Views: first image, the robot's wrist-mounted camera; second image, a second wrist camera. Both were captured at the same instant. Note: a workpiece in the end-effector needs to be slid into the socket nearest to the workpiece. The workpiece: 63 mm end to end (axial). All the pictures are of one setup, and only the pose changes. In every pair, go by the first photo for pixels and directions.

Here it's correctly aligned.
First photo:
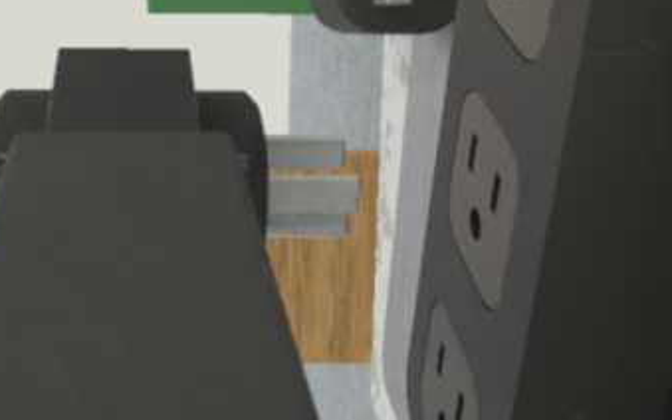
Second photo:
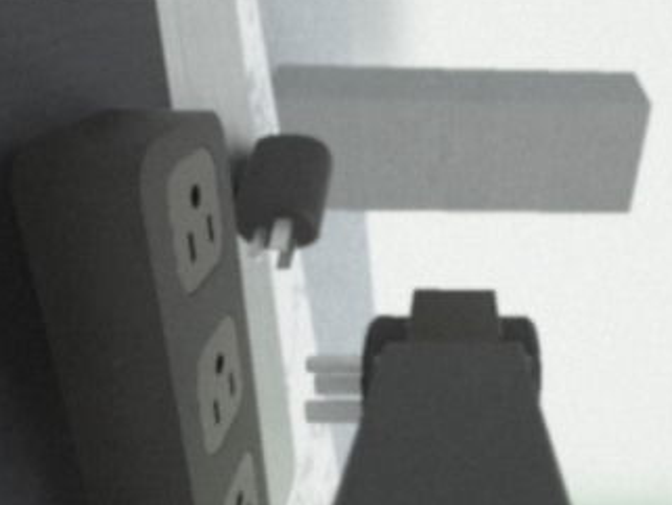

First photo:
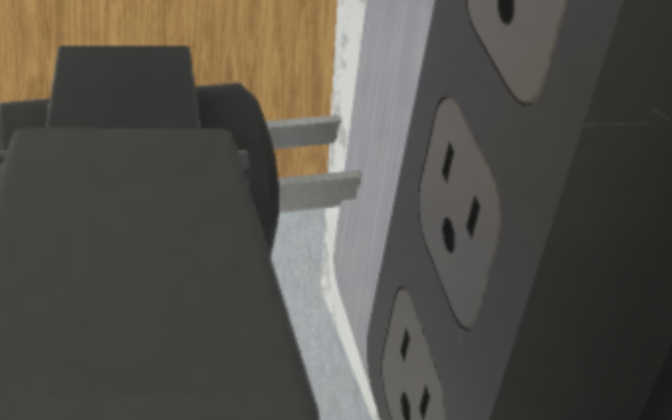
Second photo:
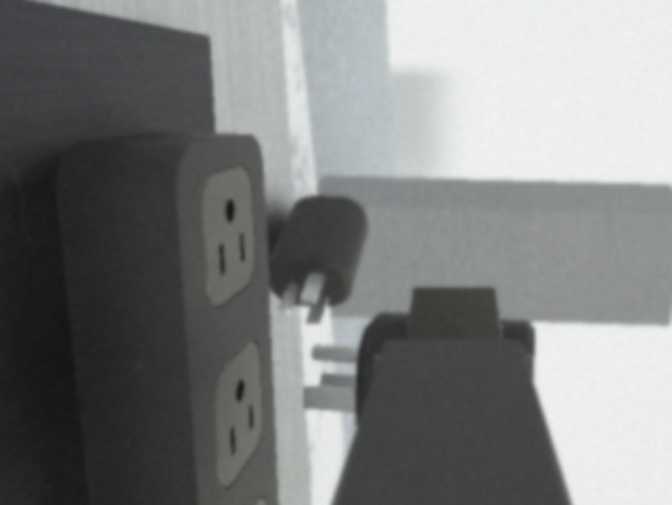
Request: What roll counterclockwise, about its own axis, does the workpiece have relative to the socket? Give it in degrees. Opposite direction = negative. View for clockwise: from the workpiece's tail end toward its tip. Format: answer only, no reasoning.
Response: -8

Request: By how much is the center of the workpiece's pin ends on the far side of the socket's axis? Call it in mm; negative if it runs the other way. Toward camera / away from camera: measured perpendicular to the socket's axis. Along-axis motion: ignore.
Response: +13.8

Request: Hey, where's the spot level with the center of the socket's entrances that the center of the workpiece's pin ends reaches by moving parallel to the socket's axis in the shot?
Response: (423, 170)
